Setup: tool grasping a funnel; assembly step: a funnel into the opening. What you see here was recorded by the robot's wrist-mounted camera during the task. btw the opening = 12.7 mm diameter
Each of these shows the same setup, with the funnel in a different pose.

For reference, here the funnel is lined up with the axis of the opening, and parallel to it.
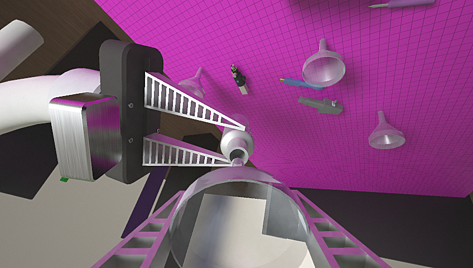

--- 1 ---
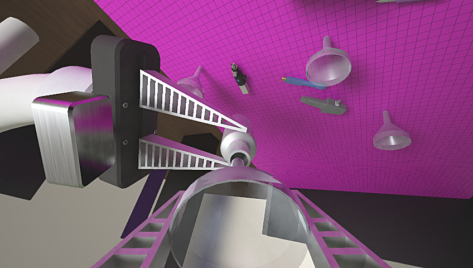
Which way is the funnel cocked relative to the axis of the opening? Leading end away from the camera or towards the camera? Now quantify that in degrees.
0 degrees
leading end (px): (237, 163)
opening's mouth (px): (239, 160)
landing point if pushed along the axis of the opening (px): (237, 162)

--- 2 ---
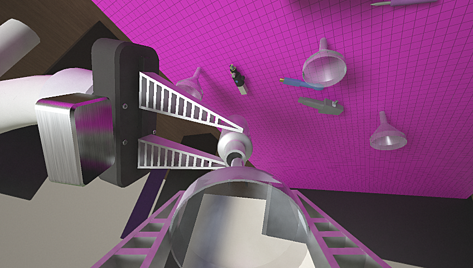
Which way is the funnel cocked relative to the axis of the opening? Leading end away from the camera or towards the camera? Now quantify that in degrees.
0 degrees
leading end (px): (237, 163)
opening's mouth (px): (234, 160)
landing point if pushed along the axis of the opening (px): (237, 160)

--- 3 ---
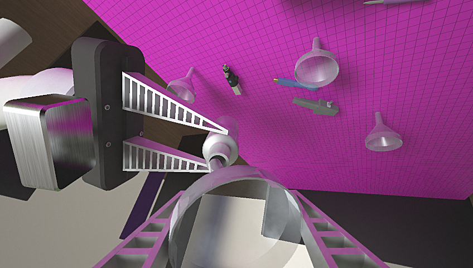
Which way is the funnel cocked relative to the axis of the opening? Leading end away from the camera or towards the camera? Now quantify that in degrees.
away, 4 degrees
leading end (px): (214, 164)
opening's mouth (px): (217, 163)
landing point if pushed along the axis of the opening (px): (215, 163)

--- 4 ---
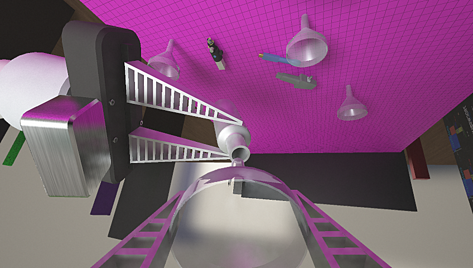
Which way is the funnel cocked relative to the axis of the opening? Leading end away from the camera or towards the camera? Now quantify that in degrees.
away, 13 degrees
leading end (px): (237, 163)
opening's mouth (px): (239, 154)
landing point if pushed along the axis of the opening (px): (234, 153)

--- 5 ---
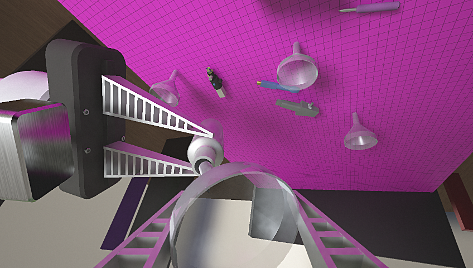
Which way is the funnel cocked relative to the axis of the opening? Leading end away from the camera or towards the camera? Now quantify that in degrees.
away, 5 degrees
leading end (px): (205, 167)
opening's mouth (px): (203, 166)
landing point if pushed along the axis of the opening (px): (205, 165)

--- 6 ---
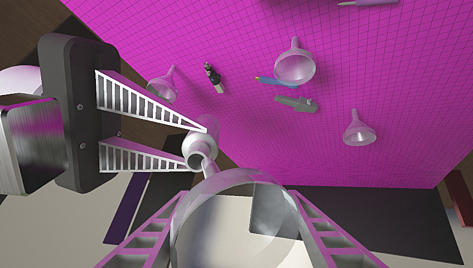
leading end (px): (207, 162)
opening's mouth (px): (196, 161)
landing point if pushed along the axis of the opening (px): (207, 160)

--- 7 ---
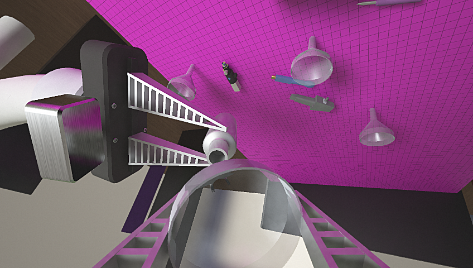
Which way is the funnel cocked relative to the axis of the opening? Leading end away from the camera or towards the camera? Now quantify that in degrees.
away, 11 degrees
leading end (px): (213, 169)
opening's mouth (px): (217, 157)
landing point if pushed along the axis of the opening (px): (215, 159)
